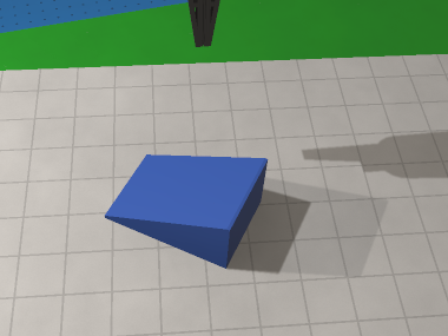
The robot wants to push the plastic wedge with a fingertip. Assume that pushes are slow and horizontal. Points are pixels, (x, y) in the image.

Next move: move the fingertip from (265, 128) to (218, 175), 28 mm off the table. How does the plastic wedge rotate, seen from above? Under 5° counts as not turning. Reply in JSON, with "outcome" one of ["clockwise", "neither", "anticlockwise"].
{"outcome": "neither"}
